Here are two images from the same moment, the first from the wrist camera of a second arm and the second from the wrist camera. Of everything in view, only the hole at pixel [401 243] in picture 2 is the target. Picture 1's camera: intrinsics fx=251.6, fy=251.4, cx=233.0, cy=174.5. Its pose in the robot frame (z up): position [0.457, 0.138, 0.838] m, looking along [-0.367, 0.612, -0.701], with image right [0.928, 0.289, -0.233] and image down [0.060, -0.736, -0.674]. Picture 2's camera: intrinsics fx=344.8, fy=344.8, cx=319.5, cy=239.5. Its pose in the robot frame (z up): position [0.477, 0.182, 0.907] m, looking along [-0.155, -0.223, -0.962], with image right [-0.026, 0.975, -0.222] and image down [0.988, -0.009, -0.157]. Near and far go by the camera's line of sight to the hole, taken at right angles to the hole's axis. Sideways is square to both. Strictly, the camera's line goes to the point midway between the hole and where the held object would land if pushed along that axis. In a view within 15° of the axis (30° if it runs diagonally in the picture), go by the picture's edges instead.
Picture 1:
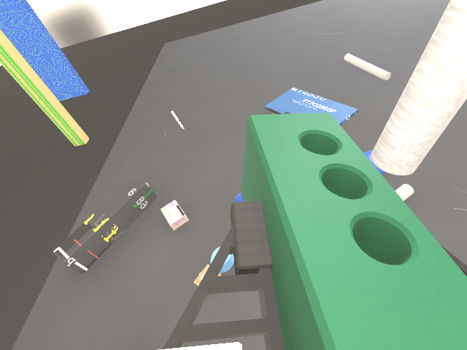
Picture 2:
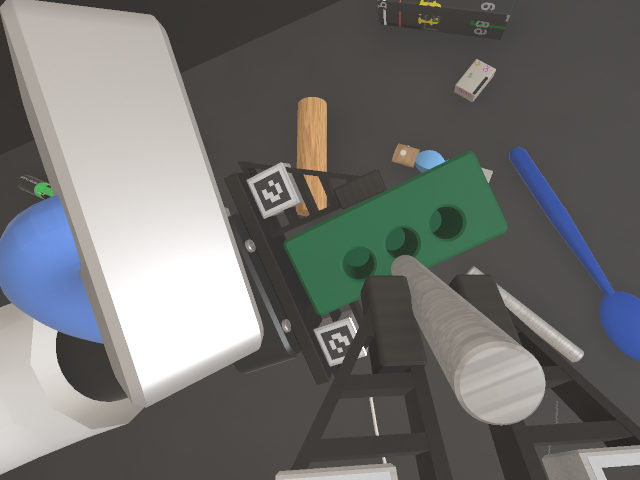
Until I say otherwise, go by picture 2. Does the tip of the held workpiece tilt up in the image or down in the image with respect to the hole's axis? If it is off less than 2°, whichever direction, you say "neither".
neither

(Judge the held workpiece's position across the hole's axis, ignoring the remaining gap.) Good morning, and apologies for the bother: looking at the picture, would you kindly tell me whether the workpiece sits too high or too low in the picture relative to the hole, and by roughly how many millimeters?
Too low, by 7.2 mm

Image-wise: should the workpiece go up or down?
Up
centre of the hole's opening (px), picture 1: (345, 180)
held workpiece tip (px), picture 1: (391, 162)
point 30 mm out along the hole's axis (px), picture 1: (408, 48)
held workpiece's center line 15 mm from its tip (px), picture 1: (430, 99)
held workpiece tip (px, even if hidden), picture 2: (405, 268)
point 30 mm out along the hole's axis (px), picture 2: (420, 255)
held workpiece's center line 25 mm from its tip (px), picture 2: (418, 284)
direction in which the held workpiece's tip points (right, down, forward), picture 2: [0.12, -0.08, 0.99]
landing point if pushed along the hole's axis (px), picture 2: (401, 264)
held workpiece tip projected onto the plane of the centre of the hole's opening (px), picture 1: (376, 187)

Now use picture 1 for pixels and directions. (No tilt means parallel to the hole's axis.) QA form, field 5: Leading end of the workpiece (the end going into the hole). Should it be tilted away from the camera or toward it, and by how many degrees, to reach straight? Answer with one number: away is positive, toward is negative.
-2°
